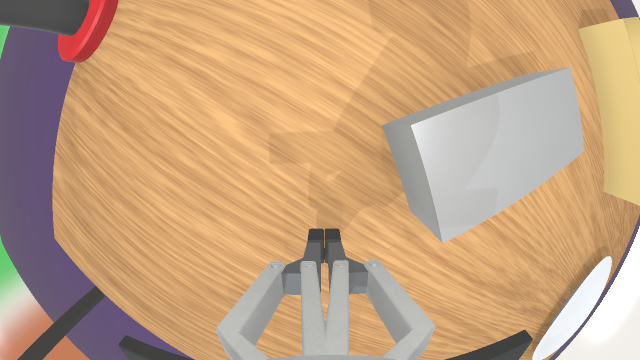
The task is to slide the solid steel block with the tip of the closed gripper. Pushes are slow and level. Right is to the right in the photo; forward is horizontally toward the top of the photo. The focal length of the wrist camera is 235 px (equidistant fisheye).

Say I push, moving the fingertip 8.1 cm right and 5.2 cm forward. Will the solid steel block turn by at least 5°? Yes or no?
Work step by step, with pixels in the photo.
The push goes from (324, 239) to (453, 157).
In the photo, it goes mostly right.
The center of mass is at (501, 136). Projected to the push's height, it's at (491, 135).
The push's line passes through the center of mass.
Pushing right, through the center of mass, slides it with almost no turn.
Answer: No

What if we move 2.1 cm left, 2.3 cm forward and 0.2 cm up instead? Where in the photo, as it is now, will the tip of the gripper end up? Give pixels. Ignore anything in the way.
(289, 205)

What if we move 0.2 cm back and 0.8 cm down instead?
(324, 235)

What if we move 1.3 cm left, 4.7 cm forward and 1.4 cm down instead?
(304, 160)

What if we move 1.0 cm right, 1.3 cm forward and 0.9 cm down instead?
(339, 214)
